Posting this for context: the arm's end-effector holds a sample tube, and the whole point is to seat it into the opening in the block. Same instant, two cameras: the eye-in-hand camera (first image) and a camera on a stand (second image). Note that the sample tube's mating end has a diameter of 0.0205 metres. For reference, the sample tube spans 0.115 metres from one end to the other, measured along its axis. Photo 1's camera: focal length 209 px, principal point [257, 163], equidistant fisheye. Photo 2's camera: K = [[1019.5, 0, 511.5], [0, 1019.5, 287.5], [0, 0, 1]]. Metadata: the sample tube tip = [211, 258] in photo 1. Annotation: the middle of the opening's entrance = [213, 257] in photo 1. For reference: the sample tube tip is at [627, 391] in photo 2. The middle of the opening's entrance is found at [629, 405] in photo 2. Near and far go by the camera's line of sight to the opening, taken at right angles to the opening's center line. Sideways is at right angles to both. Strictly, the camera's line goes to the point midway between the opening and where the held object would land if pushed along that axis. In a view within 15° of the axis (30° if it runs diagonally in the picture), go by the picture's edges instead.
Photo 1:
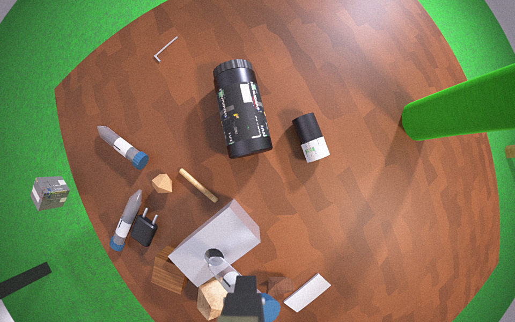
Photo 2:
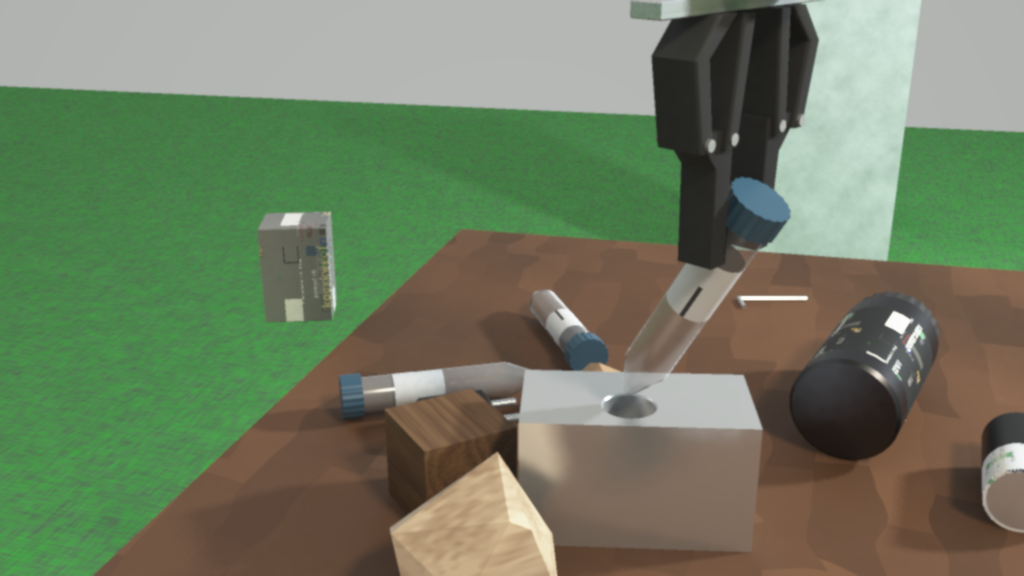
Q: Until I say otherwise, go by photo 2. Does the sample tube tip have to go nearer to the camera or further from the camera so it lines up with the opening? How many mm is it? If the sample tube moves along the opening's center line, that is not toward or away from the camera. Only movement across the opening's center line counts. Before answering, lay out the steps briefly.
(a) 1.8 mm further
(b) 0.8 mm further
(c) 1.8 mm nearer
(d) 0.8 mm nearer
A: Photo 2: tip at [627, 391], opening at [629, 405]
Photo 1: tip at [211, 258], opening at [213, 257]
Let g be the gap along the axis, d the offset away from photo 2's camera, and s the offset to the right in photo 2
s ≈ -0.8 mm
In photo 2 it looks 6.5 mm out along the axis: 0.89 g + 0.45 d = 6.5
In photo 1 it looks -2.0 mm across the axis (right is positive): -0.87 d + 0.5 s = -2.0
Solving: g = 6.4 mm, d = 1.8 mm
So: c
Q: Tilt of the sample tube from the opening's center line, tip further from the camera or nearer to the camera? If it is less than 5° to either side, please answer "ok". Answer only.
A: further
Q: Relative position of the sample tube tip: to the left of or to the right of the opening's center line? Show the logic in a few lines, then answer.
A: Tip at [627, 391], opening at [629, 405]
Gap along the axis ≈ 6.3 mm
Pushed straight in, it lands at [627, 403]
Its miss has a component of 1.9 px to the left
Scale that way ≈ 2.24 px/mm
Offset = 1.9 / 2.24 = 0.8 mm
So: left
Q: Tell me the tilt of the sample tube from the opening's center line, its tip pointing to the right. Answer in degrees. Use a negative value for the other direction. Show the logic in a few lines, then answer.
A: Tip at [627, 391]
50 mm back along its center line: [680, 315]
If it were straight, that would be at [632, 286]
The difference has a component of 48.9 px to the right
At about 2.37 px/mm, that's 48.9 / 2.37 = 20.6 mm
Its rear end leans asin(20.6 / 50) = 24° that way, so its tip points to the left
So: -24
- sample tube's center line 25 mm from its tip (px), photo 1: [219, 267]
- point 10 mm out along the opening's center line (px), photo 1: [212, 261]
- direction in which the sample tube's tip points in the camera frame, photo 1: [-0.52, 0.03, 0.85]
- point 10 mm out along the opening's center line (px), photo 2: [630, 385]
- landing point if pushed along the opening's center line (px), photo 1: [212, 256]
